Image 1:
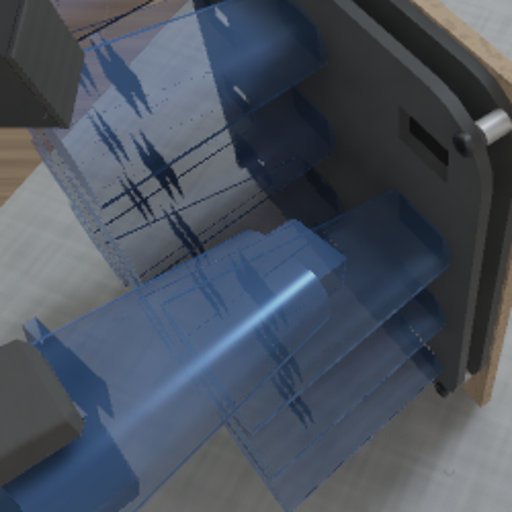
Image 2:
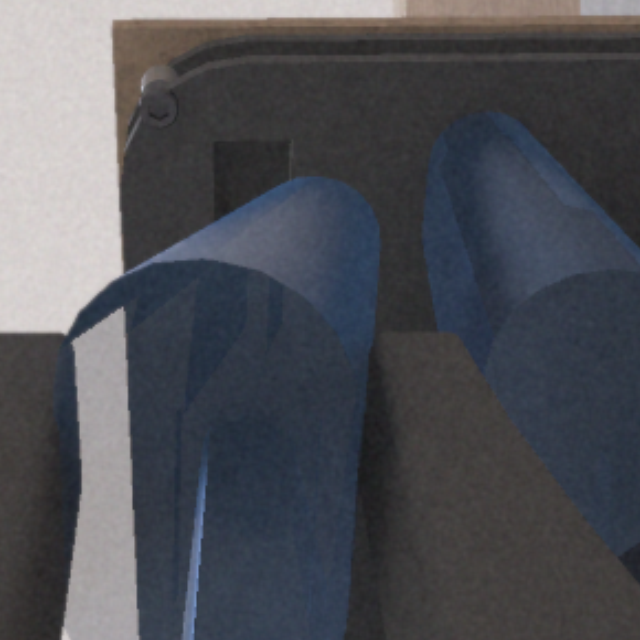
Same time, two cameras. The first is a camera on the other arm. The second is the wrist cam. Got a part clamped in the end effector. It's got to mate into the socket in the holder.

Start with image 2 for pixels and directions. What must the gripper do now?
Swing the part's back end 10° right and 13° away from the camera, pivoting on its tip. Move the part 7.5 mm left and 3.3 mm away from the camera. Then push it straight in.
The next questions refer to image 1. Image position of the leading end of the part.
(319, 251)
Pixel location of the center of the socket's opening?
(422, 144)
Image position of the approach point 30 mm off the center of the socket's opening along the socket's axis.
(300, 218)
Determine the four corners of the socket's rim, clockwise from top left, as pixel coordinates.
(398, 104), (448, 151), (446, 184), (398, 137)
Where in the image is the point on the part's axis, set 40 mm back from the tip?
(147, 377)
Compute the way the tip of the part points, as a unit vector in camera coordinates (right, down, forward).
[0.59, -0.50, 0.63]
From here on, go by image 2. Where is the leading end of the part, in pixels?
(322, 265)
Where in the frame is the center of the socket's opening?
(252, 198)
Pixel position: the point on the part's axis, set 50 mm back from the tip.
(244, 423)
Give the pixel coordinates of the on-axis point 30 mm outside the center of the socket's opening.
(260, 302)
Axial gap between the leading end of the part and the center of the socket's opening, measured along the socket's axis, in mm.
29.4 mm
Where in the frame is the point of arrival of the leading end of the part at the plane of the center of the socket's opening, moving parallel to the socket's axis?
(304, 166)
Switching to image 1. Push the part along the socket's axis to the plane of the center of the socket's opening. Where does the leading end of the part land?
(435, 178)
